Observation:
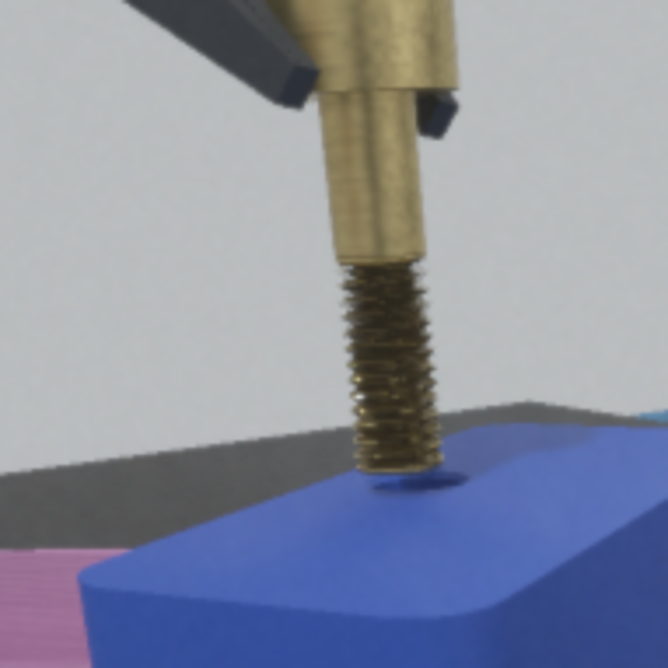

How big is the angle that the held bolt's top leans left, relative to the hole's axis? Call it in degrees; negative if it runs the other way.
2
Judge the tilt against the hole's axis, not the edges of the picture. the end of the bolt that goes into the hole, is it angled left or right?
right
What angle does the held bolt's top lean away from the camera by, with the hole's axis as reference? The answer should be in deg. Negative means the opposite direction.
0
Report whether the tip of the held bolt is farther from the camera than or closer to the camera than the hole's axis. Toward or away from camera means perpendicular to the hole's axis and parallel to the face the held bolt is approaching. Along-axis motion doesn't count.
Closer
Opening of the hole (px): [417, 480]
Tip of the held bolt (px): [400, 468]
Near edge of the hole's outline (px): [418, 489]
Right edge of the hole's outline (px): [463, 478]
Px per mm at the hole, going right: 7.2
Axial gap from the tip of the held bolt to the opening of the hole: 3 mm
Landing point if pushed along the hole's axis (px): [402, 492]
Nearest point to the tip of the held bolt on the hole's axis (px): [416, 457]
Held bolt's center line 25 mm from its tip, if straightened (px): [387, 267]
